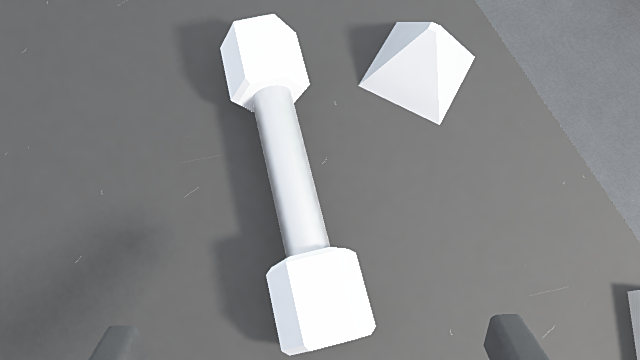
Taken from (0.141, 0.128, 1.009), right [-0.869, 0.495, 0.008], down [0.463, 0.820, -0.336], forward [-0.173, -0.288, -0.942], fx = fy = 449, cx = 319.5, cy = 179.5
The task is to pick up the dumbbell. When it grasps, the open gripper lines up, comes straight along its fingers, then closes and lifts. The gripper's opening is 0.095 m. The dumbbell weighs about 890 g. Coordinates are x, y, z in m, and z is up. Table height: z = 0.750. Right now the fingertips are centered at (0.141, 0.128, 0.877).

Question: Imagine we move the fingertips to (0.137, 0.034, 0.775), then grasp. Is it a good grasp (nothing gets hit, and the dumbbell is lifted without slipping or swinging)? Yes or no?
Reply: Yes

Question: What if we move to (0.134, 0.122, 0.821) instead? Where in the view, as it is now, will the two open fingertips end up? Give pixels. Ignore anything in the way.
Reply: (204, 321) and (441, 314)

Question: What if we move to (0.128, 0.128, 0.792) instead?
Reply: (235, 327) and (441, 321)
